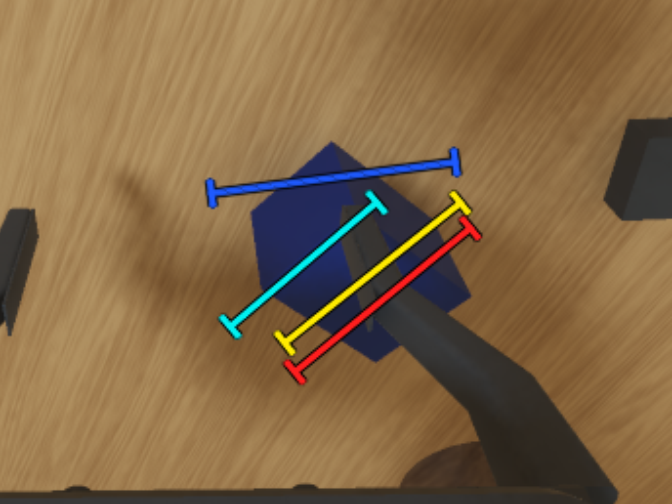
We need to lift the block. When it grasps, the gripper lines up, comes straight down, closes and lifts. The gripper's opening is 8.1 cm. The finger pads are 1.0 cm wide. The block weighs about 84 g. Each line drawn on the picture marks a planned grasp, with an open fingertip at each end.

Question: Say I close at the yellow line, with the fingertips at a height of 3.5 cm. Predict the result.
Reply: It's held firmly, and lifts cleanly.
